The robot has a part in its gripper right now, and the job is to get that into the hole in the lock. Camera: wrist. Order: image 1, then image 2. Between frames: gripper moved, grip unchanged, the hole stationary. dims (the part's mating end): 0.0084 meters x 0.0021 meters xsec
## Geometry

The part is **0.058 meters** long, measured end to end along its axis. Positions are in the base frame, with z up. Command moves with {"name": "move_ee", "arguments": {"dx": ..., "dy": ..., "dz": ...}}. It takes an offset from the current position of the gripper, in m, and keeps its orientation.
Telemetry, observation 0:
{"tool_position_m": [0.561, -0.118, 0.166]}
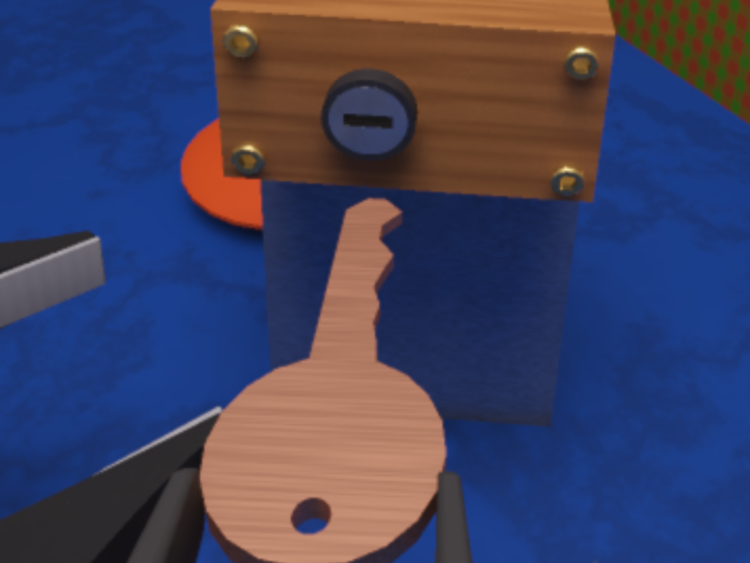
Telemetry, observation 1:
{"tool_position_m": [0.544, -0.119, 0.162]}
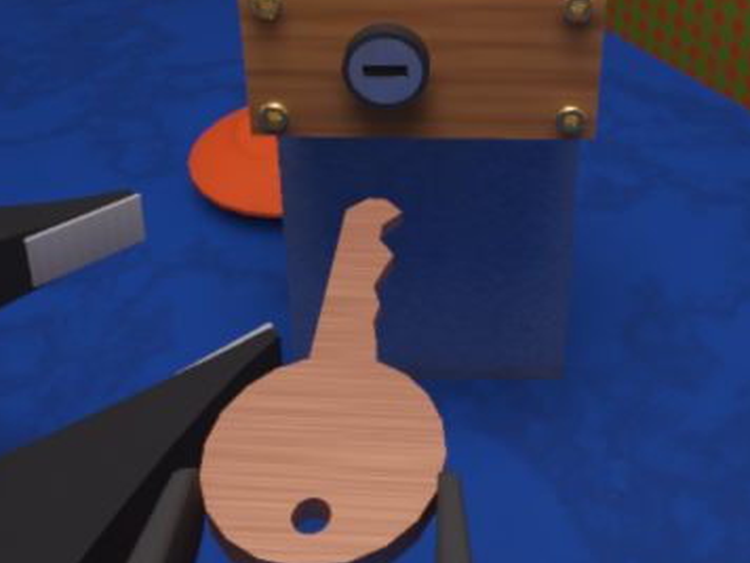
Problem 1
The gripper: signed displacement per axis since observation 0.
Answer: [-0.017, -0.001, -0.004]

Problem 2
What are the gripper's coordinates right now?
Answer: [0.544, -0.119, 0.162]

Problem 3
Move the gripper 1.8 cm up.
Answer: {"name": "move_ee", "arguments": {"dx": 0.000, "dy": 0.000, "dz": 0.018}}
